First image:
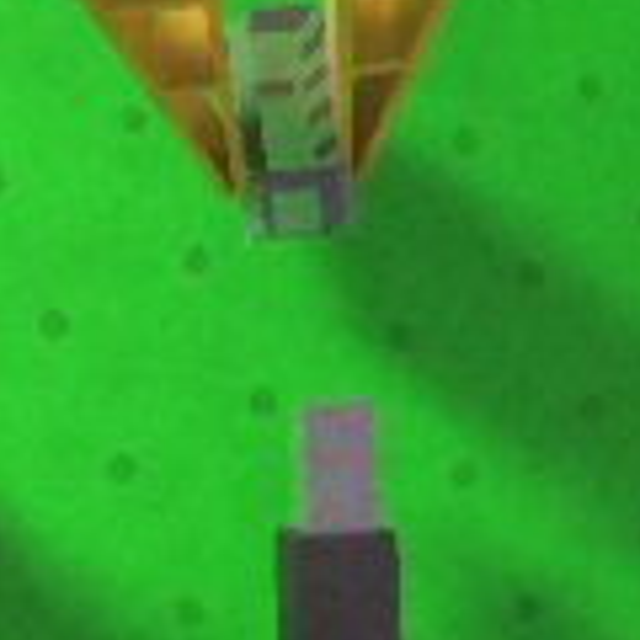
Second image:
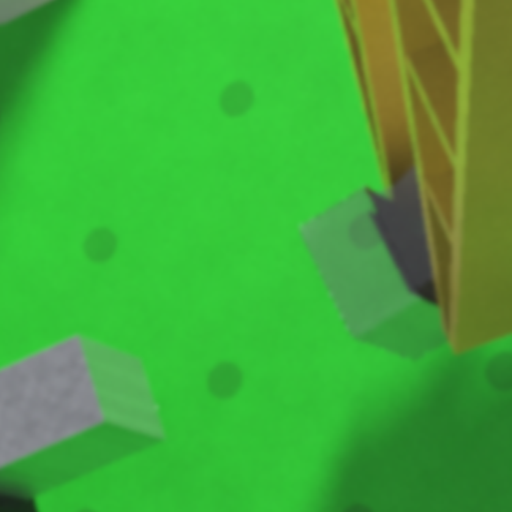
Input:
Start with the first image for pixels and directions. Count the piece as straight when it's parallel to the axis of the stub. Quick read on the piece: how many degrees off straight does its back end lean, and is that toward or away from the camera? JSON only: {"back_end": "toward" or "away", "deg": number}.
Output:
{"back_end": "toward", "deg": 4}
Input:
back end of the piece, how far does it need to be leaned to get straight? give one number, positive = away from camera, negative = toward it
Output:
+4°
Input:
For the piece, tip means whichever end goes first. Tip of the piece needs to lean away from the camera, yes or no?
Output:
No
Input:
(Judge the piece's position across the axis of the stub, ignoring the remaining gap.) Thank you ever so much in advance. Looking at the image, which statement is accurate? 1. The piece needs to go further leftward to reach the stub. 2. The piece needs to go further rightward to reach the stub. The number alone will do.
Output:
2
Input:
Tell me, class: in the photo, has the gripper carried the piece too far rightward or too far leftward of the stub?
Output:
It has carried it too far leftward.
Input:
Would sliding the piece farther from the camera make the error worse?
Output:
Yes
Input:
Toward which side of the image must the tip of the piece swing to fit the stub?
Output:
Left
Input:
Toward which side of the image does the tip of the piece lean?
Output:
Right
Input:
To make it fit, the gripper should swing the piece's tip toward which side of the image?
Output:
Left
